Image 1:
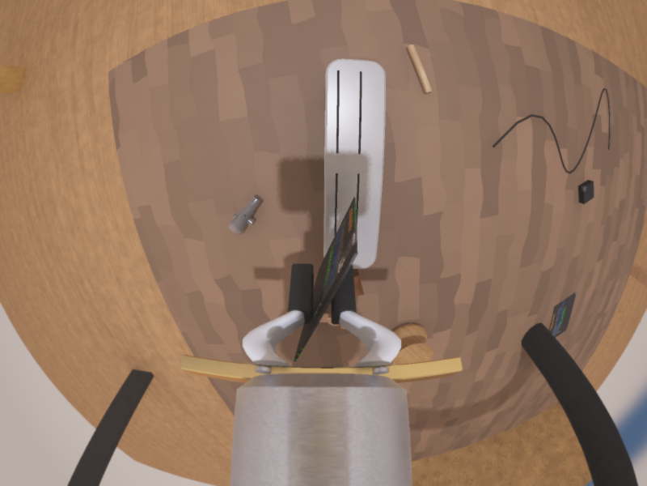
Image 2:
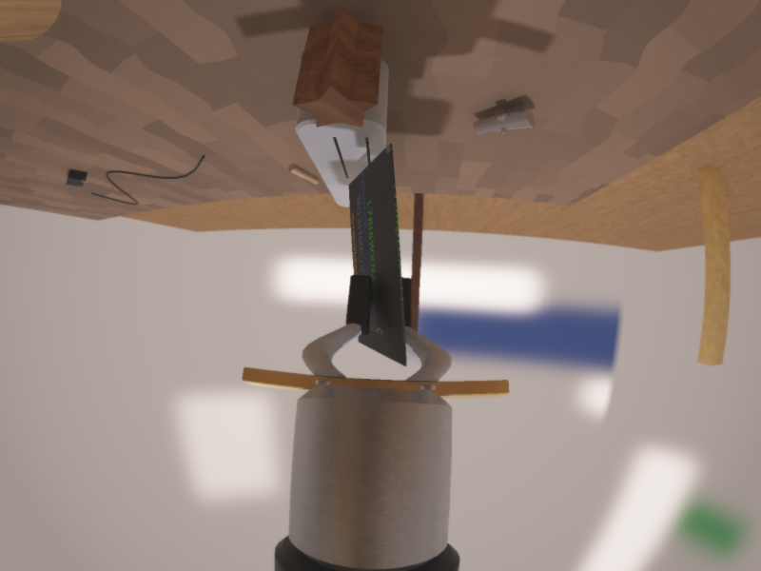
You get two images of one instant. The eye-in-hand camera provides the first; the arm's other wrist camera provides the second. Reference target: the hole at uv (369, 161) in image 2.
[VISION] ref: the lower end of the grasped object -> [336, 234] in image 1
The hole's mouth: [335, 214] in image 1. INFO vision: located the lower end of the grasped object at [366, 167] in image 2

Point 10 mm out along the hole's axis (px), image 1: [336, 218]
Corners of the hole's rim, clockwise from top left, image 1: [335, 174], [337, 174], [335, 250], [333, 250]
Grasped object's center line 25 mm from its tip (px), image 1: [333, 249]
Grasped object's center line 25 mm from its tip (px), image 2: [369, 218]
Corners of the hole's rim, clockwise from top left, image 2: [365, 138], [368, 138], [371, 178], [369, 178]
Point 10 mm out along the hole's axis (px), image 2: [368, 179]
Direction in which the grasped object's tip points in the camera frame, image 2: [-0.06, -1.00, -0.03]
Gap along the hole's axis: 7.6 mm
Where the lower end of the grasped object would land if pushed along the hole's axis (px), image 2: [367, 152]
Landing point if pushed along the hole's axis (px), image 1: [335, 230]
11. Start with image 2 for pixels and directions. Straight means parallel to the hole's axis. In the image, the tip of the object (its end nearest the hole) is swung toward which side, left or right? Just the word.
left
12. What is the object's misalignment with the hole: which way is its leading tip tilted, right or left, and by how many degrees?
Left, 6 degrees
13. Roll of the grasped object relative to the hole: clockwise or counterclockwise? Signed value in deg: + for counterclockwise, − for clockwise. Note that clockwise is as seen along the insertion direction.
-23
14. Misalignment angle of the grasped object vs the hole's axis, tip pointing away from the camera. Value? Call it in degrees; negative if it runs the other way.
0
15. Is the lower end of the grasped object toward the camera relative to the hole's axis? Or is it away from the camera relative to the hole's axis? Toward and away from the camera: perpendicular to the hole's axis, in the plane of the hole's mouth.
Toward
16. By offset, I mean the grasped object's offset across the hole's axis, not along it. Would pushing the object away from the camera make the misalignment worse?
No
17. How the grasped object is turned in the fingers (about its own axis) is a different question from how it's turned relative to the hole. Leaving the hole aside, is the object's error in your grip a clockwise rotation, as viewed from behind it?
Yes
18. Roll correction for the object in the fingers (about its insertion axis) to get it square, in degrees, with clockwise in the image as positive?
-23°
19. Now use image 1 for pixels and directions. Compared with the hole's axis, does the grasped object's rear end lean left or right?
Left
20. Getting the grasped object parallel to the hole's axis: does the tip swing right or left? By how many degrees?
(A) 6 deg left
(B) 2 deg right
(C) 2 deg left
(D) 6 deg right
A
